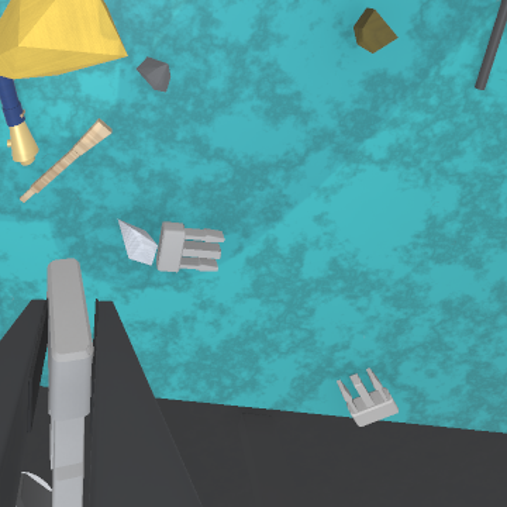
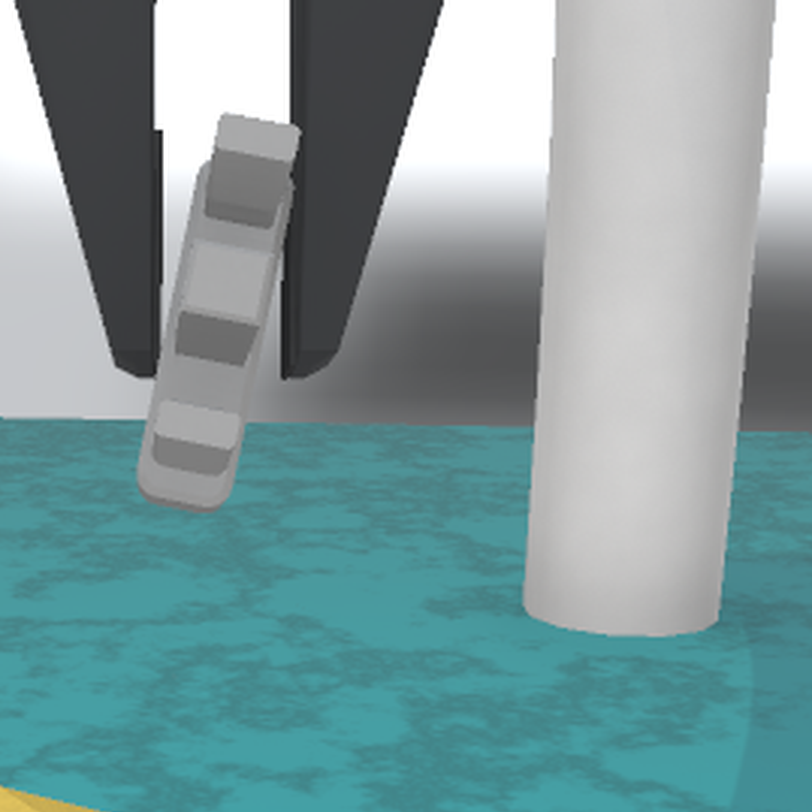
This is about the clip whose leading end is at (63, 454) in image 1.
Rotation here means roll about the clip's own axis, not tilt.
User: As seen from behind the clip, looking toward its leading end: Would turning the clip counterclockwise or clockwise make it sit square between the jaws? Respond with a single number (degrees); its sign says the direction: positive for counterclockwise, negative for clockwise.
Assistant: -11.1
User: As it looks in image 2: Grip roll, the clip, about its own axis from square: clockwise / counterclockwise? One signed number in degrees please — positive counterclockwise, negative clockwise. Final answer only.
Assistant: -11.1
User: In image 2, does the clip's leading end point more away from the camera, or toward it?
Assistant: toward
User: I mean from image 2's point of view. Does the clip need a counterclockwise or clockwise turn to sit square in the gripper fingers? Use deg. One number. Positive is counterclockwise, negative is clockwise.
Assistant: 11.1
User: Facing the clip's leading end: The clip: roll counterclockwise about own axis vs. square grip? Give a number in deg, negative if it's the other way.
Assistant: -11.1
